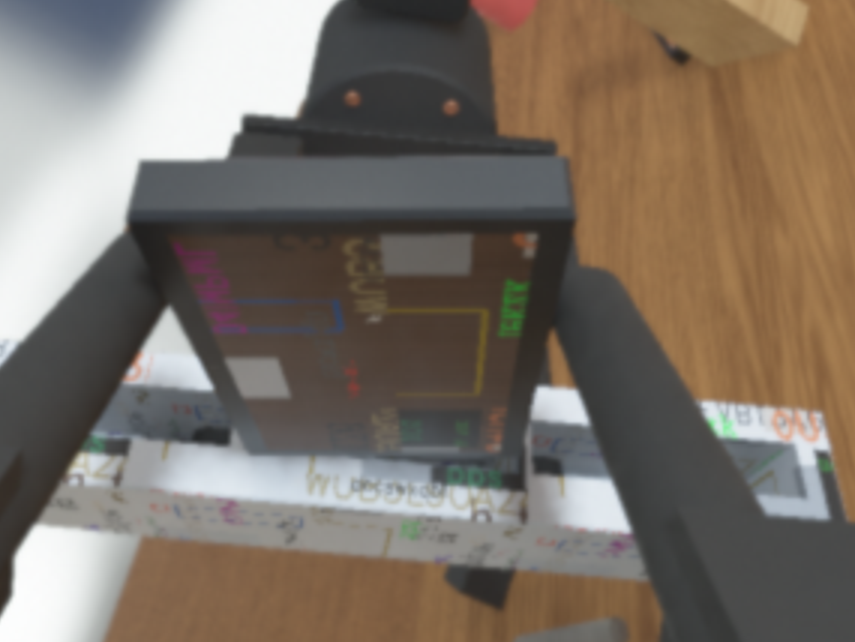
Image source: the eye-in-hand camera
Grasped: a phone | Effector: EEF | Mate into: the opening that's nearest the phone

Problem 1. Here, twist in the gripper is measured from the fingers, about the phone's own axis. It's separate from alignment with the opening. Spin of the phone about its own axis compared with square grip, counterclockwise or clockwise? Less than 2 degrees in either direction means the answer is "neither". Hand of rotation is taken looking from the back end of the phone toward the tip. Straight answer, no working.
Counterclockwise
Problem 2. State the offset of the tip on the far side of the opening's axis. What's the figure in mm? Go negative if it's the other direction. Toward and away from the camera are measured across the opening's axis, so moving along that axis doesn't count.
-1
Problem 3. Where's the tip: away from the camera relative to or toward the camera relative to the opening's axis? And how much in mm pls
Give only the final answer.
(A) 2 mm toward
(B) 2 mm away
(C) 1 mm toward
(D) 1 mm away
C
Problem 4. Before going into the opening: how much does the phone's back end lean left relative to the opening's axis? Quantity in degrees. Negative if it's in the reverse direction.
+6
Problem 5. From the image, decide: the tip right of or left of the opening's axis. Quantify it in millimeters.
0 mm
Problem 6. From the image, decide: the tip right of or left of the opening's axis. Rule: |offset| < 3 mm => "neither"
neither
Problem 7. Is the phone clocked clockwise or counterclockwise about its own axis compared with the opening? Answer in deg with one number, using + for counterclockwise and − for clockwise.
+3
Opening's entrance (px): (382, 433)
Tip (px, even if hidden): (384, 434)
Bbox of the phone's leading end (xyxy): [254, 416, 515, 453]
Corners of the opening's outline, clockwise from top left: (251, 394), (517, 418), (519, 473), (242, 448)
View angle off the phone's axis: 17 degrees
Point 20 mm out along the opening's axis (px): (388, 401)
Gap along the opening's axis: 3 mm
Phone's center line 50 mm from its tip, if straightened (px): (400, 343)
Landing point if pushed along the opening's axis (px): (383, 438)
